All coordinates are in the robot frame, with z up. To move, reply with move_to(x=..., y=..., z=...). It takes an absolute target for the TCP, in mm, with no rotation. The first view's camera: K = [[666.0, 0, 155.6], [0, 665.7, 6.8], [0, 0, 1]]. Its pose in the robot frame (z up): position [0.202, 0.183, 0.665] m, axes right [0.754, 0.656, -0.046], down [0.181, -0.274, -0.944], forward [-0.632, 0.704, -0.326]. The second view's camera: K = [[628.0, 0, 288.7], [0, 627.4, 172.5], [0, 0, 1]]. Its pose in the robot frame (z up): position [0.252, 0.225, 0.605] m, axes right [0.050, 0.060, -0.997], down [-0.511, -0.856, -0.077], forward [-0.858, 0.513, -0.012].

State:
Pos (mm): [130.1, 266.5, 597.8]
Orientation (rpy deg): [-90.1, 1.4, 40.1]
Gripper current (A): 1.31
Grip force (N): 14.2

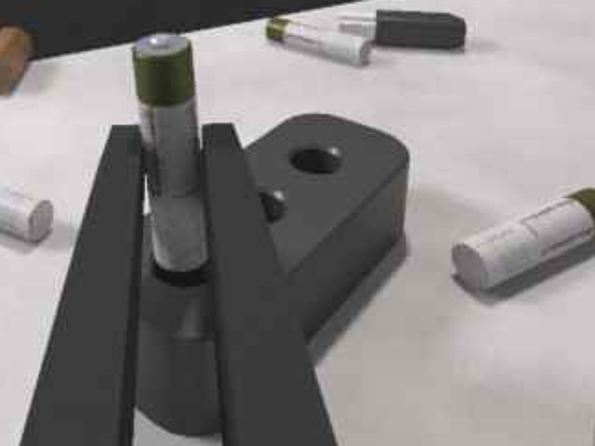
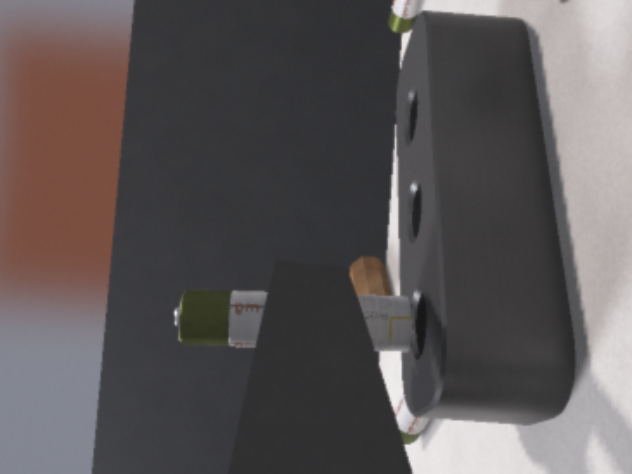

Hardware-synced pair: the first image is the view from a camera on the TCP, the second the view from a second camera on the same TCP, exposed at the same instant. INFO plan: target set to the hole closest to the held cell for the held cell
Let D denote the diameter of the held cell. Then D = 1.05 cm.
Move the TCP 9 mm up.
move_to(x=130.1, y=266.5, z=606.8)
